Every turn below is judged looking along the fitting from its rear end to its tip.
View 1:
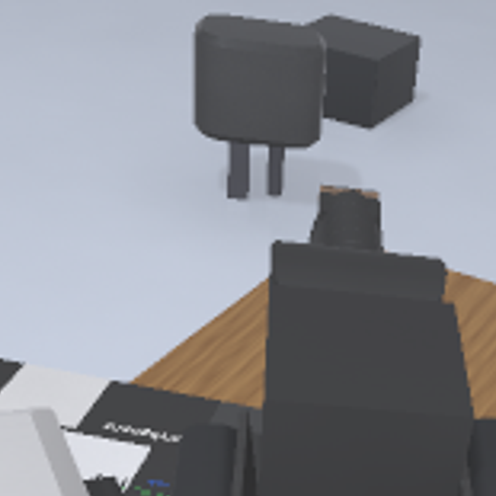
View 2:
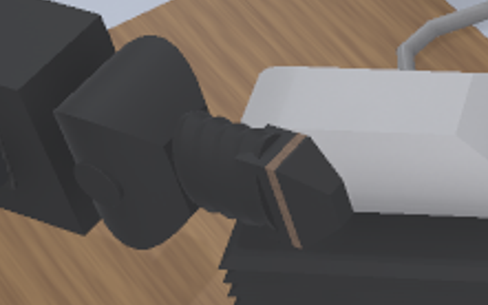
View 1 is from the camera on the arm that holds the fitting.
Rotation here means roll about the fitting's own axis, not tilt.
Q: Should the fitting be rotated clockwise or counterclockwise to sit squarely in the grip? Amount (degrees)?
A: Counterclockwise, 7 deg
